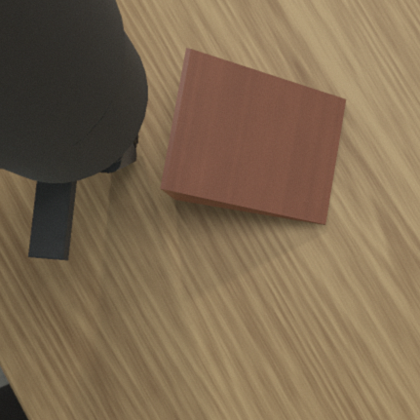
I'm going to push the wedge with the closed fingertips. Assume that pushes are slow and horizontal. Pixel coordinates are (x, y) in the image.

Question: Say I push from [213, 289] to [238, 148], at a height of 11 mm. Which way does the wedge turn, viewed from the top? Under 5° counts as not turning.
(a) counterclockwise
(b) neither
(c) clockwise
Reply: b

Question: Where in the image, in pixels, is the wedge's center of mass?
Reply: [237, 140]

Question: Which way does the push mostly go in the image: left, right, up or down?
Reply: up
